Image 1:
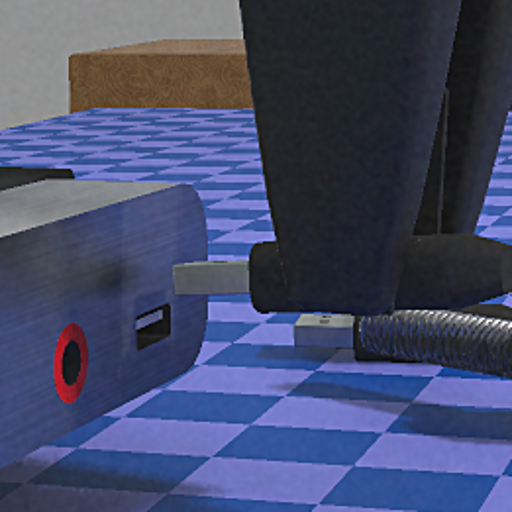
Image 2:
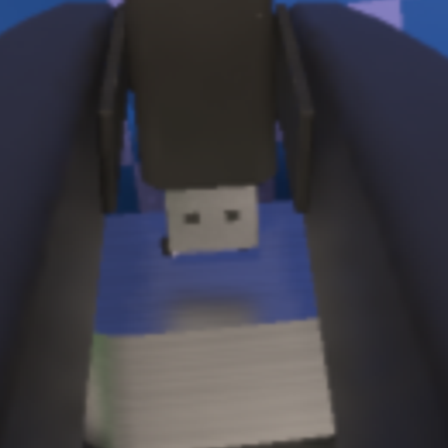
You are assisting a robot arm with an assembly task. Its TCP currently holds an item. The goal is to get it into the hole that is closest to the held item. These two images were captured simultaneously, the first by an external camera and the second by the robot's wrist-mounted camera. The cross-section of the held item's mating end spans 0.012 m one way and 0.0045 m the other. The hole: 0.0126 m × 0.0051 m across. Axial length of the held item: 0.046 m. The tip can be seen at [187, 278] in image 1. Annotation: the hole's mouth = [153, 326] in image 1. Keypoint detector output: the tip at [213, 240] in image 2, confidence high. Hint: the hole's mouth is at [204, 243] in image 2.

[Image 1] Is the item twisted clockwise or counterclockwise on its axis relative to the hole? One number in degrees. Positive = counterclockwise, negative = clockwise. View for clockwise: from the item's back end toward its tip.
-6

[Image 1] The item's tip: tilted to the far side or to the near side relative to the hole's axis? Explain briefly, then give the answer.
If it were straight, the item would be seen about 68° from end-on
It's seen about 70° from end-on
Its back end leans 70 - 68 = 2° to the far side, so its tip points to the near side
Answer: near side

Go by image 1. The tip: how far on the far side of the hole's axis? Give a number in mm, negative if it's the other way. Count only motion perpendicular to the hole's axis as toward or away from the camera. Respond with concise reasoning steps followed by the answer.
Image 1: tip at [187, 278], hole at [153, 326]
Image 2: tip at [213, 240], hole at [204, 243]
Let g be the gap along the axis, d the offset away from image 1's camera, and s the offset downward in image 1
s ≈ -7.1 mm
In image 1 it looks 4.4 mm out along the axis: 0.92 g + 0.39 d = 4.4
In image 2 it looks 1.3 mm across the axis (right is positive): -1.0 d + 0.07 s = 1.3
Solving: g = 5.5 mm, d = -1.8 mm
Answer: -1.8

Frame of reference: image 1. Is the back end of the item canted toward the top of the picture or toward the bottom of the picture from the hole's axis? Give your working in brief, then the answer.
Tip at [187, 278]
30 mm back along its center line: [391, 272]
If it were straight, that would be at [388, 289]
The difference has a component of 16.5 px toward the top of the picture
At about 7.25 px/mm, that's 16.5 / 7.25 = 2.3 mm
Its back end leans asin(2.3 / 30) = 4° that way, so its tip points toward the bottom of the picture
Answer: up

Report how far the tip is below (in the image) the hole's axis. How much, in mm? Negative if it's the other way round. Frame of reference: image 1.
-7.1
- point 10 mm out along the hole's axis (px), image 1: [217, 330]
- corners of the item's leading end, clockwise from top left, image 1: [172, 264], [200, 261], [201, 292], [173, 296]
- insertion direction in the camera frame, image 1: [-0.92, -0.02, 0.40]
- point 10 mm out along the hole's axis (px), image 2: [203, 184]
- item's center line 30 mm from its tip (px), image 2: [201, 45]
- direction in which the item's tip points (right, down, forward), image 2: [0.06, 0.88, 0.46]
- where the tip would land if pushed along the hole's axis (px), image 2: [214, 272]
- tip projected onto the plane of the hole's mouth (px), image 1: [151, 276]

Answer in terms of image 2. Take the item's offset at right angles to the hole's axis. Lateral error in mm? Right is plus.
1.3 mm

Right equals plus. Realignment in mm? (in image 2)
-1.3 mm

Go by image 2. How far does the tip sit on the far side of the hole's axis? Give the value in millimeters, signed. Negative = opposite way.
-7.2
